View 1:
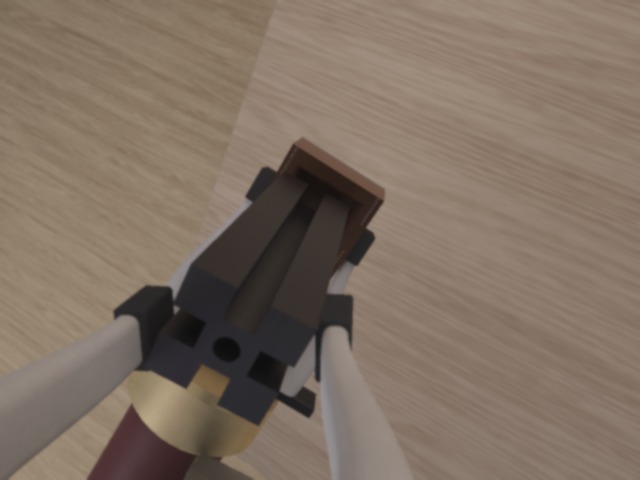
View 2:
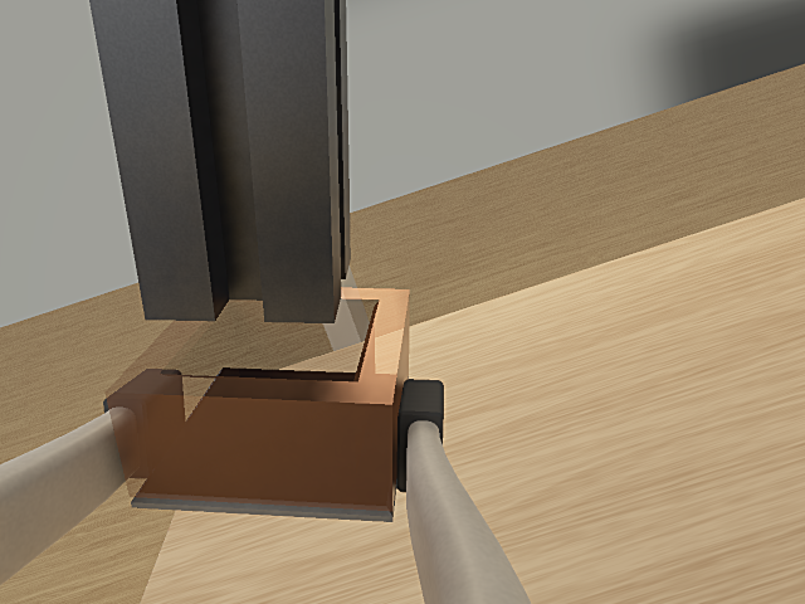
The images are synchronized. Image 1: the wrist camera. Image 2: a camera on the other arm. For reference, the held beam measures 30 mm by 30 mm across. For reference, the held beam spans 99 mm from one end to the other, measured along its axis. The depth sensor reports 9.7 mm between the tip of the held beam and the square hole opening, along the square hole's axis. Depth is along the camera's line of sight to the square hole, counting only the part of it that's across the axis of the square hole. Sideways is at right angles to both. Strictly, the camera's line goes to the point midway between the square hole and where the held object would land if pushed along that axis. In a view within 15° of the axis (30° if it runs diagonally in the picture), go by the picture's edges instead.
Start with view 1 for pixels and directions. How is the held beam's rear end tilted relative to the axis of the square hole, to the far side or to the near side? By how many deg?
0 degrees
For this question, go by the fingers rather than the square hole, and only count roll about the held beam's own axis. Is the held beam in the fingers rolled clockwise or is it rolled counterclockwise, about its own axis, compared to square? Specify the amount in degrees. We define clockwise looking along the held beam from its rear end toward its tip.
27 degrees clockwise
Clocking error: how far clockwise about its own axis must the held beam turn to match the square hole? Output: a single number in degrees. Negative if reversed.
4
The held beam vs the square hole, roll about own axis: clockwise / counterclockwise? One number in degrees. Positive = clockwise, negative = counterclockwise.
-4
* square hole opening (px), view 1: (311, 216)
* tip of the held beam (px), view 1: (300, 219)
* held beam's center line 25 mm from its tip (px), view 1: (289, 239)
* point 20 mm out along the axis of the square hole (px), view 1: (303, 229)
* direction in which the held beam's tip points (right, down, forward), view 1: [0.13, -0.33, 0.93]
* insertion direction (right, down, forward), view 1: [0.14, -0.32, 0.93]
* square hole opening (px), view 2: (282, 332)
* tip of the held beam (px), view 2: (260, 285)
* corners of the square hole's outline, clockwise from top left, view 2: (229, 296), (374, 301), (352, 378), (168, 370)
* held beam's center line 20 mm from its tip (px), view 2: (251, 175)
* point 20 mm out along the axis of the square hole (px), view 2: (274, 229)
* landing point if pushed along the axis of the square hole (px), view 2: (265, 333)
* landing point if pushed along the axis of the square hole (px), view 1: (304, 213)
